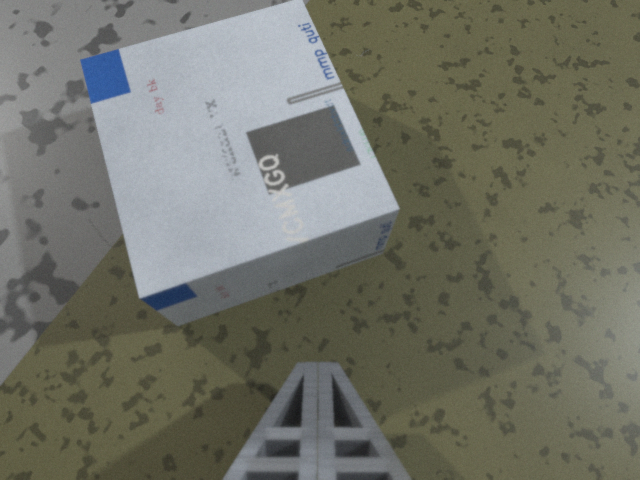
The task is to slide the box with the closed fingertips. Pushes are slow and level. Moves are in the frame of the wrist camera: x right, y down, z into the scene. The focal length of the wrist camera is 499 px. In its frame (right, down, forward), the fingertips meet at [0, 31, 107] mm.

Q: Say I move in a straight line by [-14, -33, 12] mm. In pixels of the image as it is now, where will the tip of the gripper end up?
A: [259, 230]

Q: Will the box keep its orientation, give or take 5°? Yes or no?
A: Yes
